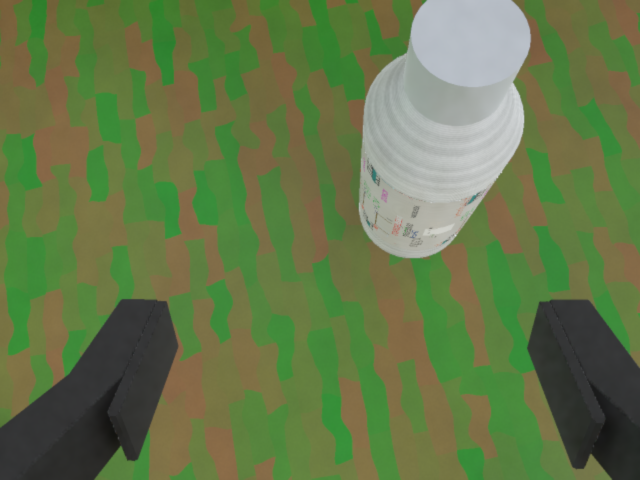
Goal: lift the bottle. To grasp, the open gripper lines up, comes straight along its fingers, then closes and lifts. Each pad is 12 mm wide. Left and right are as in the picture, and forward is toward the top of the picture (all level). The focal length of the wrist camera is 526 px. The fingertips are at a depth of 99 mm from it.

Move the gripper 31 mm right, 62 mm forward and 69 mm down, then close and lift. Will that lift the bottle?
Yes

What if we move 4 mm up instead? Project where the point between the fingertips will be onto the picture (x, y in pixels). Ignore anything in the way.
(349, 321)

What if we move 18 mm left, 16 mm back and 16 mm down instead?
(267, 411)

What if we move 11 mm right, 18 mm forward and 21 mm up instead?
(414, 191)

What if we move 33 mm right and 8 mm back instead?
(532, 366)
